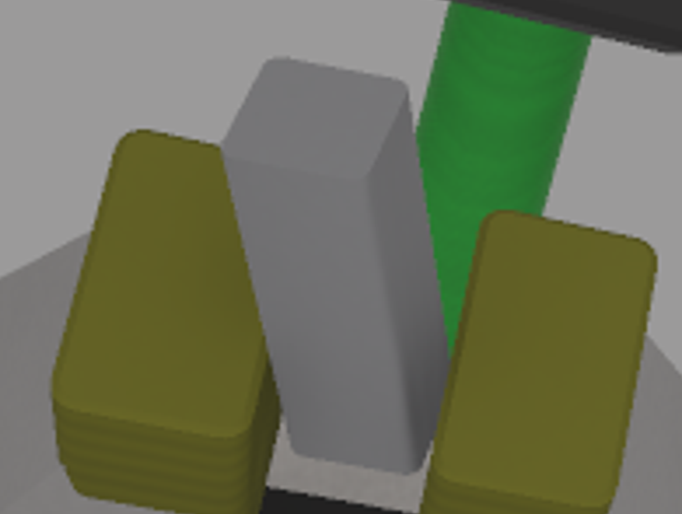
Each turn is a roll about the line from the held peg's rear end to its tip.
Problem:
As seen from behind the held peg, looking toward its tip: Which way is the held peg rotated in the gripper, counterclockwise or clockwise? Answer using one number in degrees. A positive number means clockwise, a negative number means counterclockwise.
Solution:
-9
